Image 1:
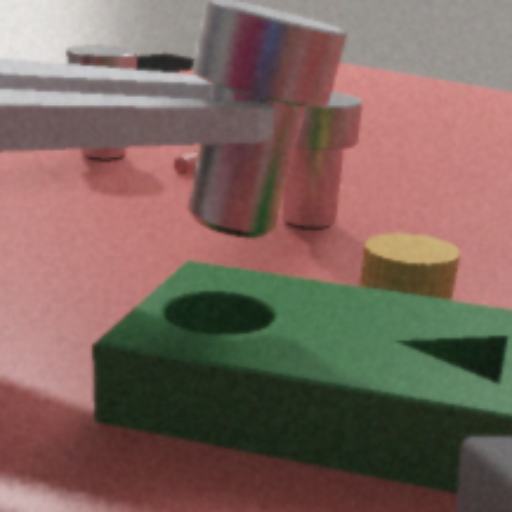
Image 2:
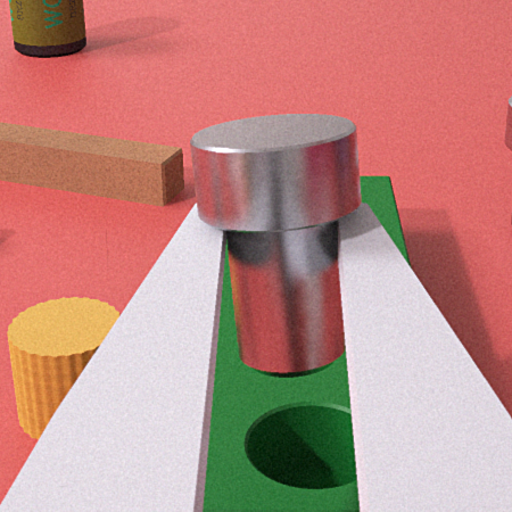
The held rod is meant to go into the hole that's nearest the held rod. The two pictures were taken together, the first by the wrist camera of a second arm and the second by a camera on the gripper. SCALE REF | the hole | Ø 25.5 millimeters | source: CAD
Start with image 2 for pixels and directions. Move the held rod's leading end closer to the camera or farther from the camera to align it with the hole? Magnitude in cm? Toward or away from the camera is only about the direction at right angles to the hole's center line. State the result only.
0.0 cm

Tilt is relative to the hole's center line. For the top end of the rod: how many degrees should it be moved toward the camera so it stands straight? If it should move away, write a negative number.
+8.7°

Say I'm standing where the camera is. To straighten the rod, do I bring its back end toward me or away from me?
Toward

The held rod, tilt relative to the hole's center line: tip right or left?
right

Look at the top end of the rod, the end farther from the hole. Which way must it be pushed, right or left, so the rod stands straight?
Right
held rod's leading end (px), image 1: x=229, y=225
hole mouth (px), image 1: x=218, y=312
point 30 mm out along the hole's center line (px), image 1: x=225, y=179
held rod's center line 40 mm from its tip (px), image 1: x=273, y=32
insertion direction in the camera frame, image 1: [-0.05, 0.85, 0.53]
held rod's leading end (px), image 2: x=293, y=358
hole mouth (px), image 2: x=313, y=442
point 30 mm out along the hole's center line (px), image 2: x=315, y=308
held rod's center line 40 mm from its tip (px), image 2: x=274, y=149
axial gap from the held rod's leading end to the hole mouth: 1.9 cm
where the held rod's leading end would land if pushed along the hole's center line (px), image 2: x=292, y=441
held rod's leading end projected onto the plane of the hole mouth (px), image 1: x=225, y=306

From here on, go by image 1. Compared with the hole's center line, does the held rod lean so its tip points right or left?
left

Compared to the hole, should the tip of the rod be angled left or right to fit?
Right.

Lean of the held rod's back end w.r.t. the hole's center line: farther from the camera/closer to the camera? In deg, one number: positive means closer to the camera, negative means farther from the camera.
-2.3
